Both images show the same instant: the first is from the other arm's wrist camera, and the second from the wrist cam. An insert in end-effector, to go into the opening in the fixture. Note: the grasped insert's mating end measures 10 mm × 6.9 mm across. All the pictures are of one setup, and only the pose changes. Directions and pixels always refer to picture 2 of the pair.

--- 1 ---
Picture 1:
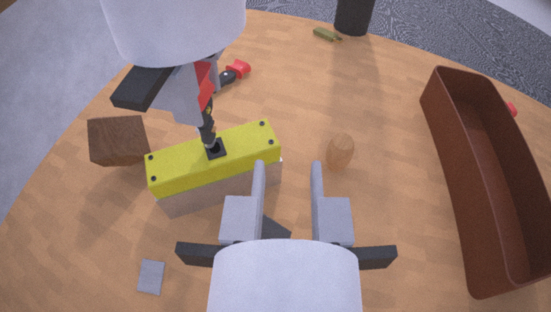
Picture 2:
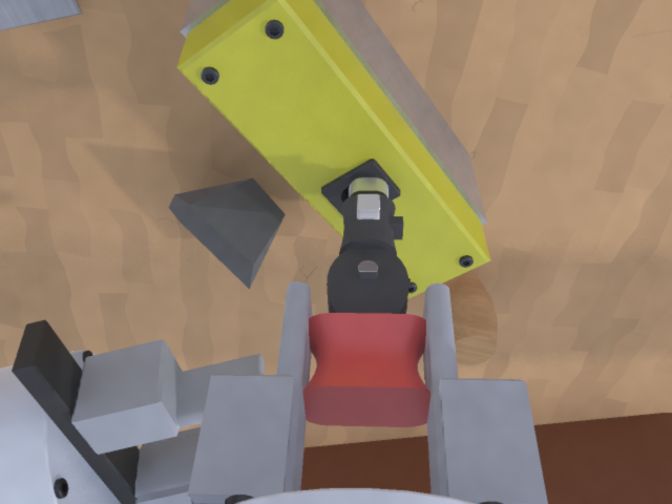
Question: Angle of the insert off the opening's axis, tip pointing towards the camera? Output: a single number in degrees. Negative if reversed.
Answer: 2
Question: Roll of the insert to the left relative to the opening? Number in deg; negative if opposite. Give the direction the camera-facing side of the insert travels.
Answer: -34
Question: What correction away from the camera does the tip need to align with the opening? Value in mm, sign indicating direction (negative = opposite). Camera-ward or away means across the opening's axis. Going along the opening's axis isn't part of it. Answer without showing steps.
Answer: 3.6
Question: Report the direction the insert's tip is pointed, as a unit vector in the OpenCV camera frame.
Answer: [0.04, -0.72, 0.69]

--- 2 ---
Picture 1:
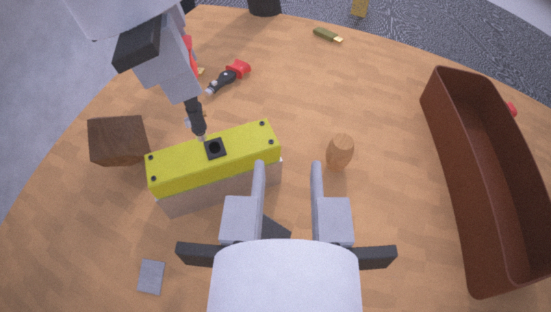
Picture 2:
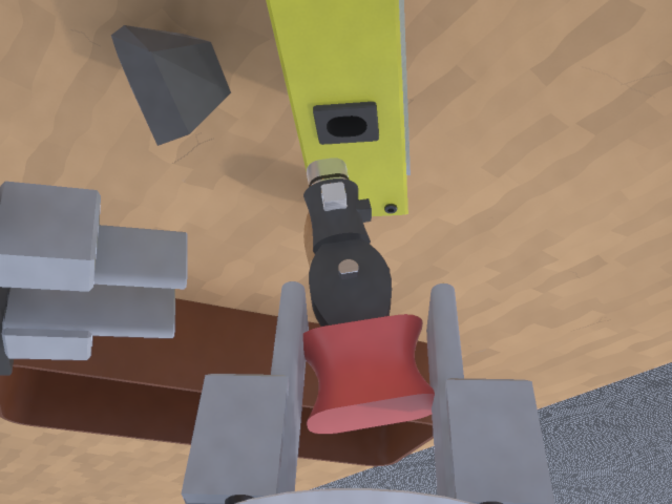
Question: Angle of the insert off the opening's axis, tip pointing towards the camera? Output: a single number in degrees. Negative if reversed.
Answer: 0
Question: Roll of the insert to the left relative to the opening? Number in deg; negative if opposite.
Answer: -5
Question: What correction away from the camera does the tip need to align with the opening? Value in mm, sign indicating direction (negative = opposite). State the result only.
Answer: 5.9
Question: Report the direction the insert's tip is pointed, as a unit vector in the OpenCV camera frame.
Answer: [-0.16, -0.82, 0.54]

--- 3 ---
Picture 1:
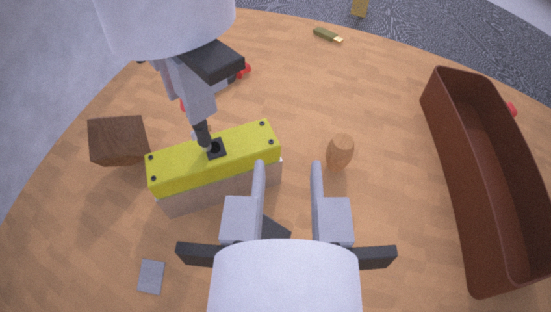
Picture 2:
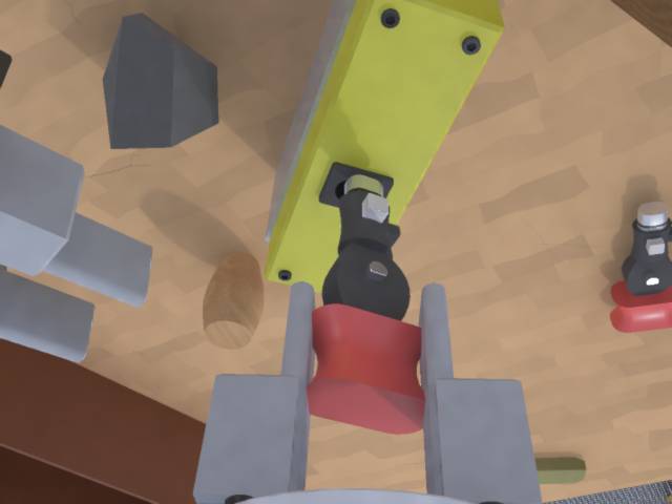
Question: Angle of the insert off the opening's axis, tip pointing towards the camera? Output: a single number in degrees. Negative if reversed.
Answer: 0
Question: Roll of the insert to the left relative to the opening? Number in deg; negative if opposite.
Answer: -6
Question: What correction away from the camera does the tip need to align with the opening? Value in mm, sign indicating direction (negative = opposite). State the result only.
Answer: 5.1
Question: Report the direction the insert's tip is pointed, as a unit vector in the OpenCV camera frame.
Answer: [0.02, -0.73, 0.69]

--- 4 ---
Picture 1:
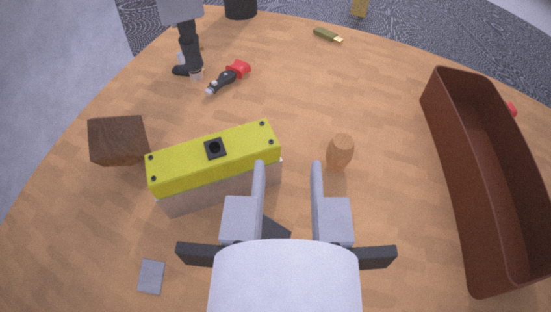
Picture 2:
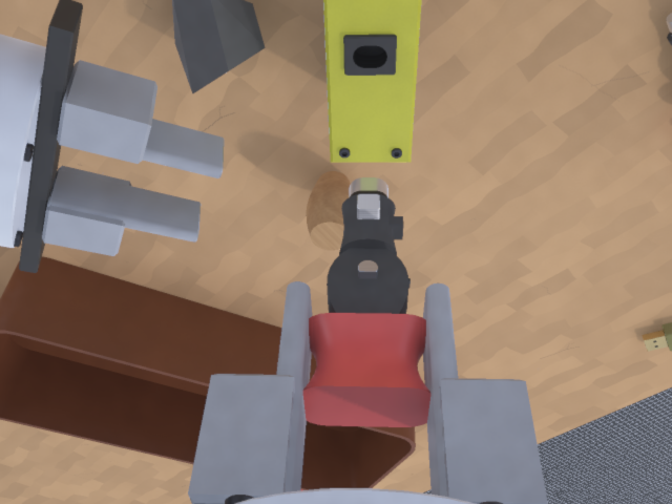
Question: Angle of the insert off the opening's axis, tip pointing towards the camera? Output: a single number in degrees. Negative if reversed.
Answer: 0
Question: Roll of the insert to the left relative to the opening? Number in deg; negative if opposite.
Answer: 0
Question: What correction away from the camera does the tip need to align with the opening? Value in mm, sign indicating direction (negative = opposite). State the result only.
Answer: 0.0
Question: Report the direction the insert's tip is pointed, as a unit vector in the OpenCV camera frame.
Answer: [0.04, -0.72, 0.69]
